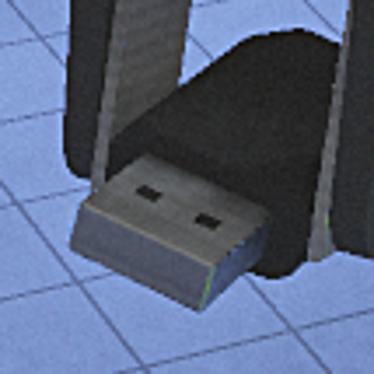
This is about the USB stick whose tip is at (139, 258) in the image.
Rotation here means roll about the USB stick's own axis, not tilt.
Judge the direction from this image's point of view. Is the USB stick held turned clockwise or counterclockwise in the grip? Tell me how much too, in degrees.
11° clockwise

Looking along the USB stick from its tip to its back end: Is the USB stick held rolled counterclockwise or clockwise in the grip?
Clockwise

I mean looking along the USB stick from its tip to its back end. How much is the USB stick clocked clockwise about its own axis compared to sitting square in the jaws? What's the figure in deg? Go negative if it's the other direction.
+11

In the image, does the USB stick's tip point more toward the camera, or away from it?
Toward
